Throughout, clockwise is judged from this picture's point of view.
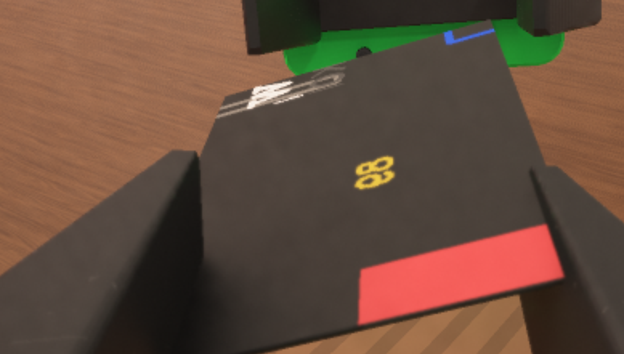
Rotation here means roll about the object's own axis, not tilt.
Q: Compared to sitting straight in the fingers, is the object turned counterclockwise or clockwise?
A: counterclockwise
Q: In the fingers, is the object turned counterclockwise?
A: yes
